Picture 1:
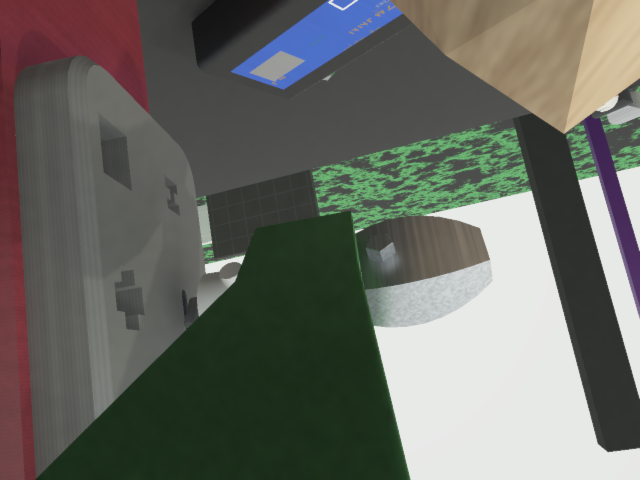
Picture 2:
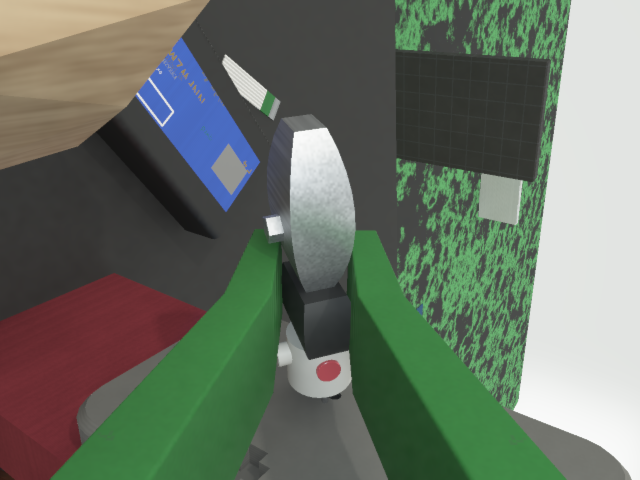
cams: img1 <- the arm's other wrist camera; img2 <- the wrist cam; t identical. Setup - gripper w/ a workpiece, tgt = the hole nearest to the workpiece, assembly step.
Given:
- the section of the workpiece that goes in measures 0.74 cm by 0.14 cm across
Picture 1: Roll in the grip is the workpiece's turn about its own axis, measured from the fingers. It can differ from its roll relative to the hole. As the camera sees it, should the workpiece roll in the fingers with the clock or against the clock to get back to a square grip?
with the clock
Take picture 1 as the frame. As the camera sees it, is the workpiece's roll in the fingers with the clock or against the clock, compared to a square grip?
against the clock
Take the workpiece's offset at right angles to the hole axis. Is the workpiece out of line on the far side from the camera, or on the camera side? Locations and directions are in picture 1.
On the camera side, 1.8 mm.
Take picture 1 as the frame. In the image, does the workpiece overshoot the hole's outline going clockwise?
Yes.
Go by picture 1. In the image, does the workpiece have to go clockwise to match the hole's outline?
No.
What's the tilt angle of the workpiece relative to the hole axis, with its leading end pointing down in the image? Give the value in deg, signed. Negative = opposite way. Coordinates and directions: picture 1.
1
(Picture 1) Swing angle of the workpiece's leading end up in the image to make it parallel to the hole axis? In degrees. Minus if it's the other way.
1
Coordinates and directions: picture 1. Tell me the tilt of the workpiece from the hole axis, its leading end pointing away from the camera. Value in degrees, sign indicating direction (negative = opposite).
6
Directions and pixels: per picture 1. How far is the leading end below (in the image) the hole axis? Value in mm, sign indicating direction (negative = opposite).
0.4
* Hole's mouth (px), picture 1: (186, 311)
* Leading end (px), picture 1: (188, 312)
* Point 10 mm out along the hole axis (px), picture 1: (234, 302)
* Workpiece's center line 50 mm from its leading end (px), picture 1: (444, 262)
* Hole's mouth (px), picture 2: (323, 390)
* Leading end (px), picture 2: (320, 391)
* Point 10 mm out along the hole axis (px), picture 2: (323, 350)
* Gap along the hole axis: 1.0 mm
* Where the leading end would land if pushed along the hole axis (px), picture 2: (320, 395)
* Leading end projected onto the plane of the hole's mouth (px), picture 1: (183, 313)
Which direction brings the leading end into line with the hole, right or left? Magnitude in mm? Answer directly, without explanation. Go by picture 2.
Right, 0.4 mm
